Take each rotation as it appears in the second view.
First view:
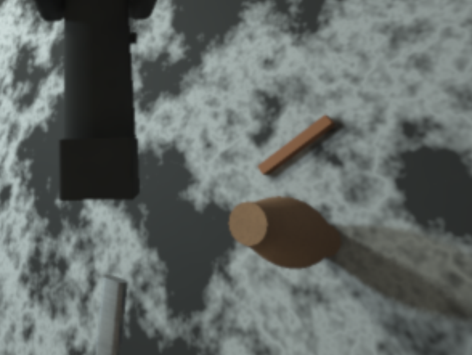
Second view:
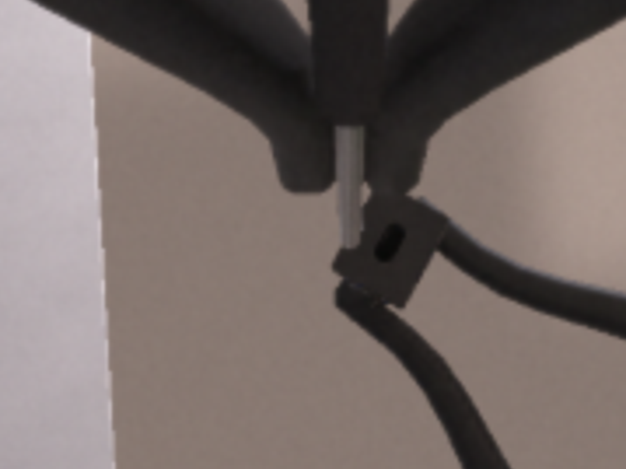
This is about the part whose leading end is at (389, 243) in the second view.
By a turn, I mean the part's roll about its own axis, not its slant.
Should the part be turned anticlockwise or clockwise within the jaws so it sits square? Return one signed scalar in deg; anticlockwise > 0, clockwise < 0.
-10.2
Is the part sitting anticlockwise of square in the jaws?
yes
